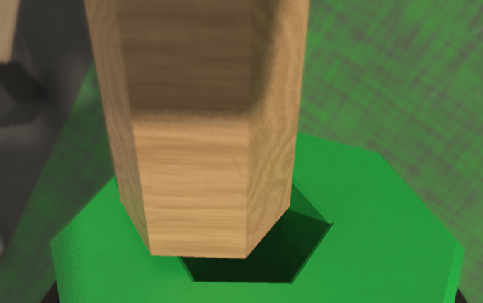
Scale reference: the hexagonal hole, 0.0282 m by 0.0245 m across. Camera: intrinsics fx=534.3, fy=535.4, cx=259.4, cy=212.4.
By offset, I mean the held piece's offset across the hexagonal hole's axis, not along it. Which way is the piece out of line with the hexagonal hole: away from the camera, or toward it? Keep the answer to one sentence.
It is out of line away from the camera.
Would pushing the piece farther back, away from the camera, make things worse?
Yes
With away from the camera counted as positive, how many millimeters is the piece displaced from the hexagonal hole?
2.4 mm
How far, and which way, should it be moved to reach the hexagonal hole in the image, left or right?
6.4 mm right
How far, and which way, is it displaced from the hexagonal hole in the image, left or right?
6.4 mm left
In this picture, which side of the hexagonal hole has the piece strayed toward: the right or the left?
It has strayed toward the left.
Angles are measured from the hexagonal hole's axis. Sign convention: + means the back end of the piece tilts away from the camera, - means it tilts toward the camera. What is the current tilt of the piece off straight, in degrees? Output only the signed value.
+3
